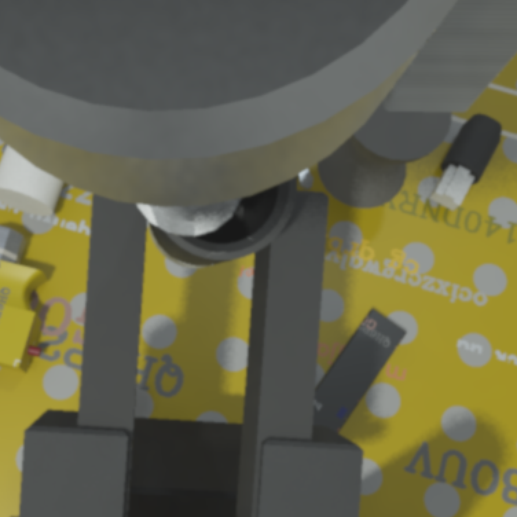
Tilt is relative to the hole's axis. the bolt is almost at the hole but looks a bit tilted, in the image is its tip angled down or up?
its tip is angled down.
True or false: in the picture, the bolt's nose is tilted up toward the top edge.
False
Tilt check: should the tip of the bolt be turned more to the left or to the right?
left
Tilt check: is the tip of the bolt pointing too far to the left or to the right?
right
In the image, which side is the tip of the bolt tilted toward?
Right
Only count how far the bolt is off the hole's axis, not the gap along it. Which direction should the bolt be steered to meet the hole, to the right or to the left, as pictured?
It should be steered to the right.
